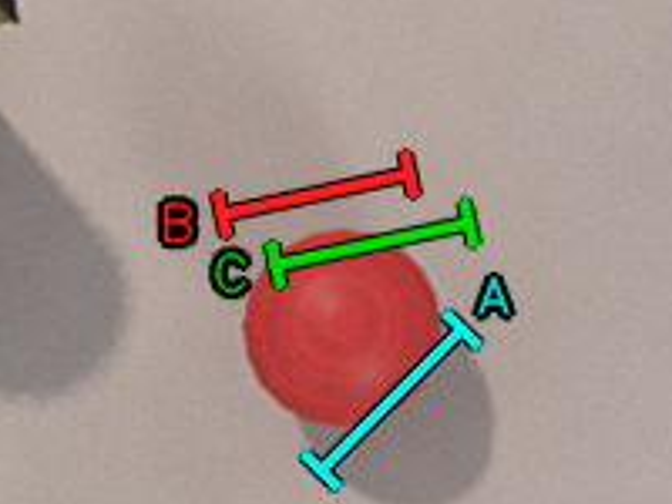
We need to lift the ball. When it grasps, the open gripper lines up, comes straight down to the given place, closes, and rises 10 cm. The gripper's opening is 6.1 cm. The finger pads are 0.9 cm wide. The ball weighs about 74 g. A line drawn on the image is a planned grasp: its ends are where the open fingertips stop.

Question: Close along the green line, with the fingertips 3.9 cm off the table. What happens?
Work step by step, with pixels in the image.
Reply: Open fingertips: [276, 265] and [468, 223]
Way in: a finger hits the ball at [276, 275].
Answer: A finger hits the ball on the way in.
